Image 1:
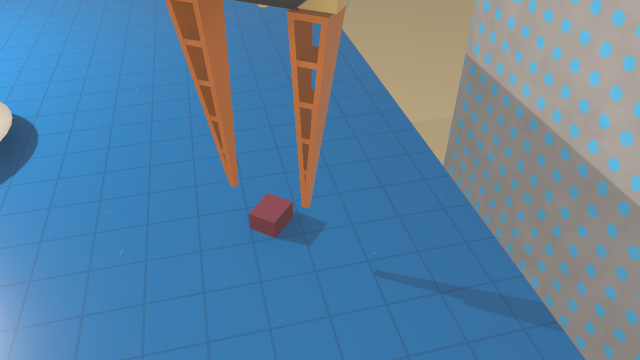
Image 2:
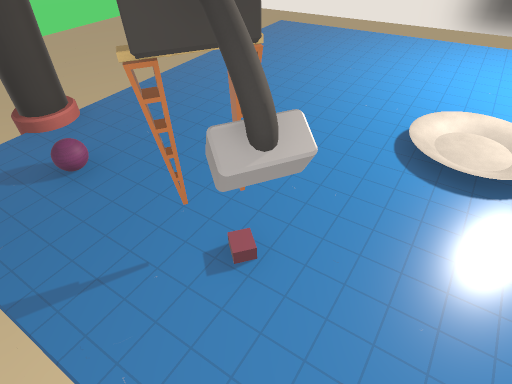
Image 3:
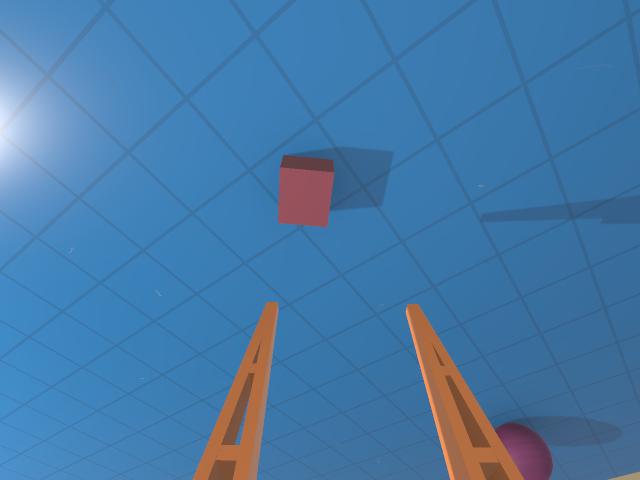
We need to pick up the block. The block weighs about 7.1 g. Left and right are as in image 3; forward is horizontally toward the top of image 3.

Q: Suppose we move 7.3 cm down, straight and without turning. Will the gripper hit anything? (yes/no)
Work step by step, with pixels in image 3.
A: Path of the gripper's tip: (342, 307) to (334, 212)
Height above the table: 5.1 cm to -2.1 cm
After 5.2 cm, a finger hits the table at (391, 229).
Answer: yes

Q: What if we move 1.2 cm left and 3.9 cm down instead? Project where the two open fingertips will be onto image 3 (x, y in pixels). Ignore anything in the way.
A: (261, 246) and (362, 248)

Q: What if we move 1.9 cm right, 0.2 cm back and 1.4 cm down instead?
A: (330, 284) and (446, 286)
